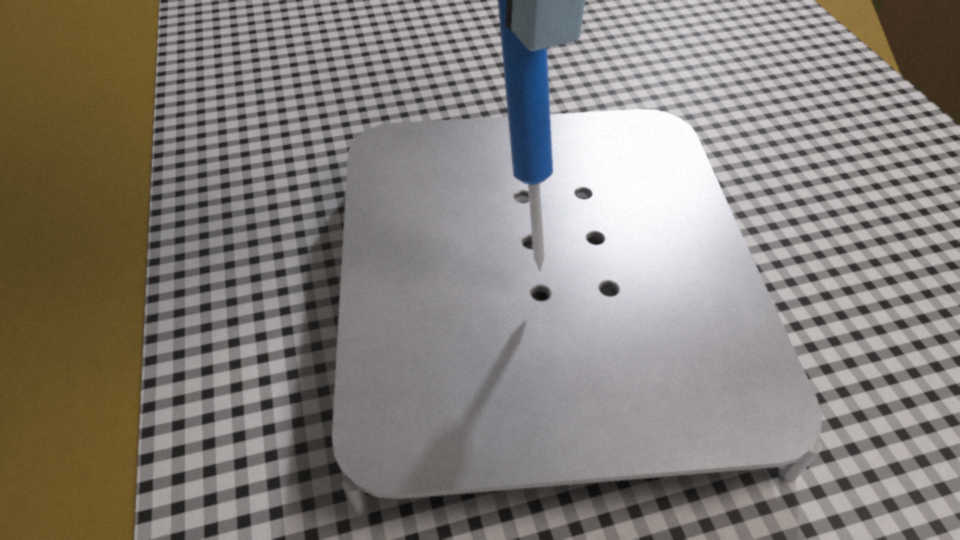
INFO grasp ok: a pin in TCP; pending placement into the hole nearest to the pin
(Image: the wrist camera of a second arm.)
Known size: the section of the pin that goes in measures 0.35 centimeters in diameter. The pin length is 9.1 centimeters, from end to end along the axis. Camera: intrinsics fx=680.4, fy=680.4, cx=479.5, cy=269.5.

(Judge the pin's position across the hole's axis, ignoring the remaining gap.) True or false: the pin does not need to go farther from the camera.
True
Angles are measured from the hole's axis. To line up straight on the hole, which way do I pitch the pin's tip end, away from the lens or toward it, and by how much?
Away from the lens, 14°
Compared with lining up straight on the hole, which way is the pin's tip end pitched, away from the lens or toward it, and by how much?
Toward the lens, 14°
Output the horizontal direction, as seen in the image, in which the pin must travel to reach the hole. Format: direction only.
right
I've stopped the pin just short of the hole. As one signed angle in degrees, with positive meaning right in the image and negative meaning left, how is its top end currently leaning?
-8°
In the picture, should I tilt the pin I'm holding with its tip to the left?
Yes
